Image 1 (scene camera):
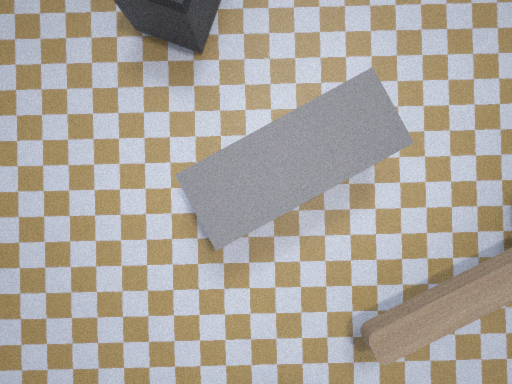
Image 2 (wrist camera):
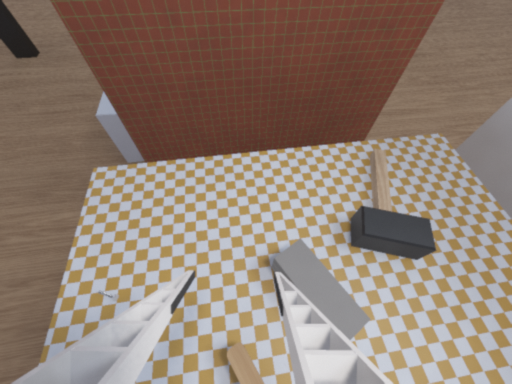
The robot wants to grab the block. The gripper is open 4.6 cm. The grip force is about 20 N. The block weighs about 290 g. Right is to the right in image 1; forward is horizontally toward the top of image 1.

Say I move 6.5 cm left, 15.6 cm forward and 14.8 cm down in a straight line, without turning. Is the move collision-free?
Yes.
